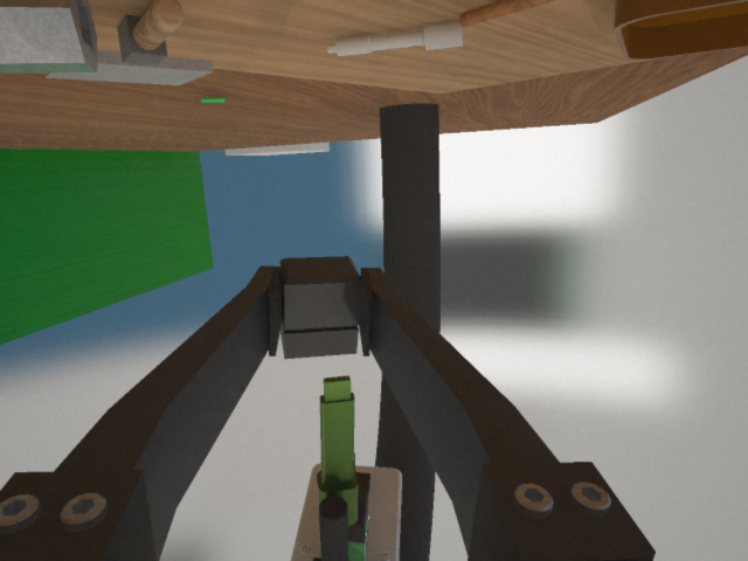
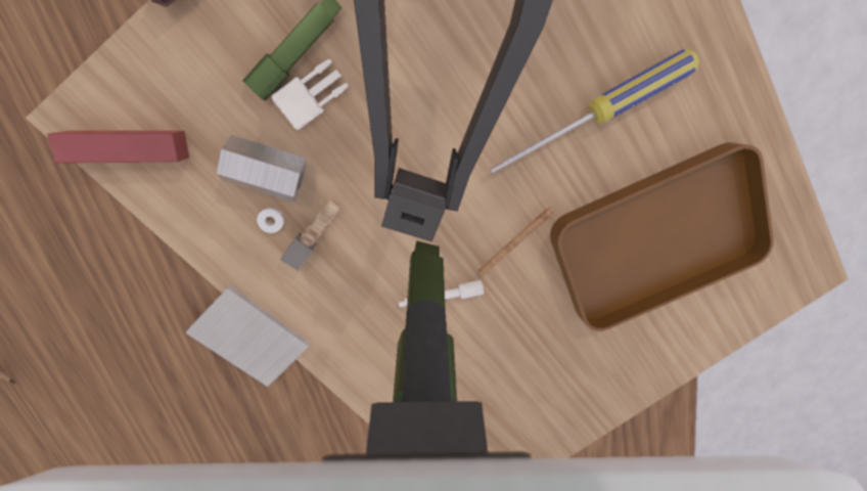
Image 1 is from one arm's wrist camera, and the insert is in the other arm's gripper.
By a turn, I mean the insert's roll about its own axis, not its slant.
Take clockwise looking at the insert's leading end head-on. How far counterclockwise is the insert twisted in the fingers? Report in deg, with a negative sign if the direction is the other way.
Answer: 17
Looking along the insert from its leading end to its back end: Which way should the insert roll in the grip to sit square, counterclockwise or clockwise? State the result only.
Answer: Clockwise
